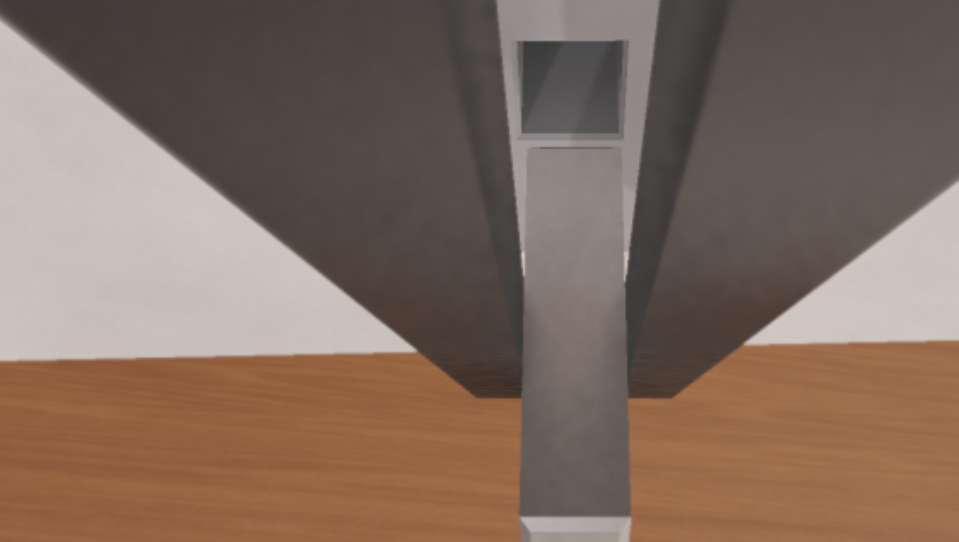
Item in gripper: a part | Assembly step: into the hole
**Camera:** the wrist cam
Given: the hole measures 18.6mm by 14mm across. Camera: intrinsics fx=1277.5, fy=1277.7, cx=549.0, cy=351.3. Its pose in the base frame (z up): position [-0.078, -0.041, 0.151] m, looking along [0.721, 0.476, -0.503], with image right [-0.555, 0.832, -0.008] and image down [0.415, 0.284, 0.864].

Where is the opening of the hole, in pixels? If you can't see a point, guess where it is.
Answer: (569, 92)
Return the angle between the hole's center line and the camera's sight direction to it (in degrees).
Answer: 48°
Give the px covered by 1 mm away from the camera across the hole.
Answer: 5.0
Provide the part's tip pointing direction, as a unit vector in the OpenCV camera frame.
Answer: [0.01, -0.86, 0.51]
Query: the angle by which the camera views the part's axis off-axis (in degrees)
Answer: 52°
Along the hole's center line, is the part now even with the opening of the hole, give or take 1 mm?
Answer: No
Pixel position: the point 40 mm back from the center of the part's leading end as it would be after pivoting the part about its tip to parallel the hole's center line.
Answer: (574, 462)
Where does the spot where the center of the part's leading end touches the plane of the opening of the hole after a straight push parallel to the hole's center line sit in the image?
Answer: (573, 88)
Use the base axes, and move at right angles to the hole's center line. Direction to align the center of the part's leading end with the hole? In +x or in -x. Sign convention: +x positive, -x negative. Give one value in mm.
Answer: +1.1
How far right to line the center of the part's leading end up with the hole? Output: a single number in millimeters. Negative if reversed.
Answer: -0.5
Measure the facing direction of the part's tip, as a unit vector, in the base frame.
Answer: [0.00, 0.00, -1.00]
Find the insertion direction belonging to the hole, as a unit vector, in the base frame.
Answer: [0.00, 0.00, -1.00]
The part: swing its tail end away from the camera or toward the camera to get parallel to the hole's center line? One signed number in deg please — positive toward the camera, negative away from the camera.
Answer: 0
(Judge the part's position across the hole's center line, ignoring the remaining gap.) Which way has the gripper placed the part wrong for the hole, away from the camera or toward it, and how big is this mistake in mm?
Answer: Toward the camera, 1.0 mm.
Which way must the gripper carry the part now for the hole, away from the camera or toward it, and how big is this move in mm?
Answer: Away from the camera, 1.0 mm.
